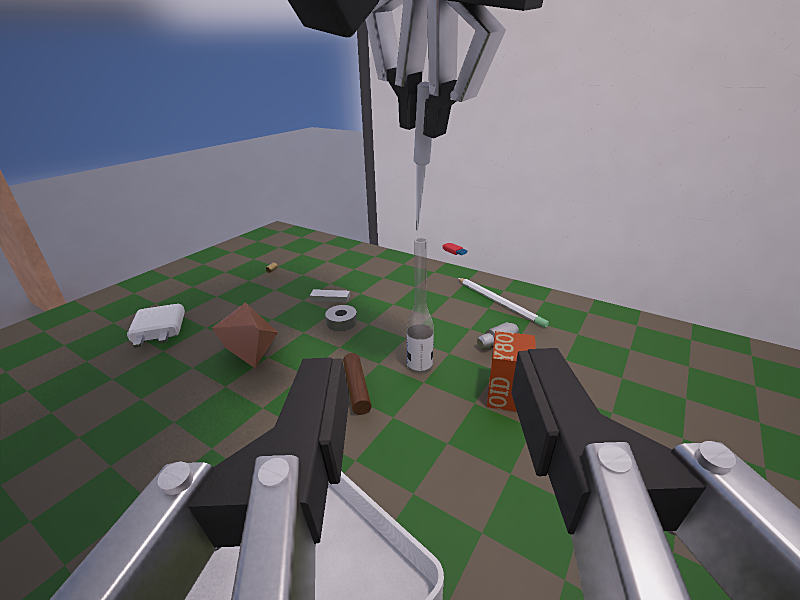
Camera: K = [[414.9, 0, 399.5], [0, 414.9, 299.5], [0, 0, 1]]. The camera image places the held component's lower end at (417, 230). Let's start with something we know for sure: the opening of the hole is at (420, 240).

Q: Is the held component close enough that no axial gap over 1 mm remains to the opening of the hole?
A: no
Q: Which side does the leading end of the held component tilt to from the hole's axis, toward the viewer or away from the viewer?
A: away
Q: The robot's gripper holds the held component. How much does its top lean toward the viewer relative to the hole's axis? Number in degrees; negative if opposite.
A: 10.9
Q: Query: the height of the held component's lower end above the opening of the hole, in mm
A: 6.5
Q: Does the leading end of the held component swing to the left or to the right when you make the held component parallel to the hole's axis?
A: right
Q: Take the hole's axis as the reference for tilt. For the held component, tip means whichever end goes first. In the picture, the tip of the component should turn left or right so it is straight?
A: right
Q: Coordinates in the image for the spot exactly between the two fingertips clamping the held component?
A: (422, 130)
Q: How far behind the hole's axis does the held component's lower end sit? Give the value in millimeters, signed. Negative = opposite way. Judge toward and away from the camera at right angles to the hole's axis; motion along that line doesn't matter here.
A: 3.8
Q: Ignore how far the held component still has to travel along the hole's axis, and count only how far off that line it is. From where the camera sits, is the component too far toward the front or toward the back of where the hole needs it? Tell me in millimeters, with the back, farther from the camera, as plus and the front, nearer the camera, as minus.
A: +3.8 mm
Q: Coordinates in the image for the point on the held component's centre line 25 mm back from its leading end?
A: (419, 199)
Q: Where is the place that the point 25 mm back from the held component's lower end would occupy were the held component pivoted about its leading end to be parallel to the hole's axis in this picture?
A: (417, 197)
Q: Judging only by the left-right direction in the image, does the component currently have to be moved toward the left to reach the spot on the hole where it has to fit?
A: No
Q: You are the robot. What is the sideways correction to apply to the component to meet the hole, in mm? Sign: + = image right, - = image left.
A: +2.9 mm
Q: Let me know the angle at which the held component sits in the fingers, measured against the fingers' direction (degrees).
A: 0.0
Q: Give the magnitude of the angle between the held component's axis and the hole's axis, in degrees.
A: 11.4
